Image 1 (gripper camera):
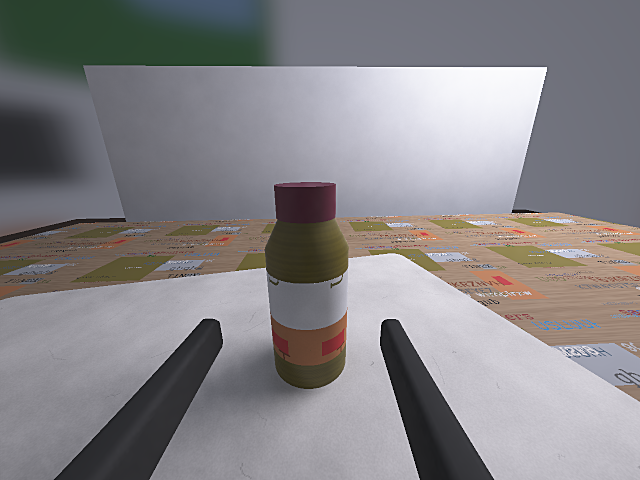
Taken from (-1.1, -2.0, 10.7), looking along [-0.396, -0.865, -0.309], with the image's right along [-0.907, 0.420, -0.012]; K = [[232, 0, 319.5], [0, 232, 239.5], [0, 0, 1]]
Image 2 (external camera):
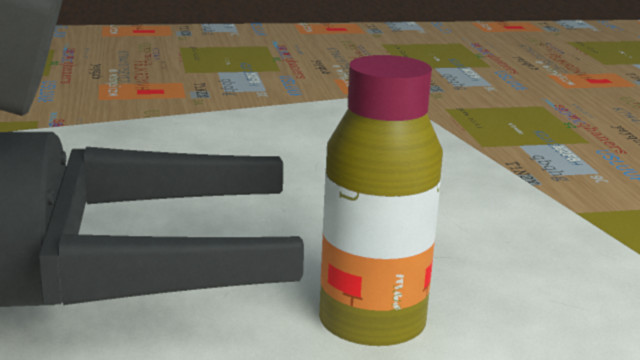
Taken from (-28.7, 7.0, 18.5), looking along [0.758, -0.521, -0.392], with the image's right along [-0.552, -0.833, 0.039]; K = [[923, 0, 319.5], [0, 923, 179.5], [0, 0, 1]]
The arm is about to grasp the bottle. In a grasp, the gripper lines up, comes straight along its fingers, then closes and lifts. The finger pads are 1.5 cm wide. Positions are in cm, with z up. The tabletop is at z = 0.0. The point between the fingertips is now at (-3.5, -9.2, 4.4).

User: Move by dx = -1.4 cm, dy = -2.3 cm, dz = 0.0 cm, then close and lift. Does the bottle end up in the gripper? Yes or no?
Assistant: Yes

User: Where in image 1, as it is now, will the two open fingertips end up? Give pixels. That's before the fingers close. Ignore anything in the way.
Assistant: (249, 295) and (373, 295)

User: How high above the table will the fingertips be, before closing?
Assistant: 4.4 cm

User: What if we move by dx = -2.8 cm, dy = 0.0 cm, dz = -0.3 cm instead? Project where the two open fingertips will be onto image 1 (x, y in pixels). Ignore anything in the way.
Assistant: (289, 318) and (430, 319)

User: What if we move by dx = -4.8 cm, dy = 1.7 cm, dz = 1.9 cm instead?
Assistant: (349, 282) and (512, 282)

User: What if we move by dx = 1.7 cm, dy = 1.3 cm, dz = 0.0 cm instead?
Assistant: (166, 374) and (364, 375)

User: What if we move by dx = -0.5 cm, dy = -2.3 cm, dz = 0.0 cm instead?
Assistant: (229, 300) and (358, 301)
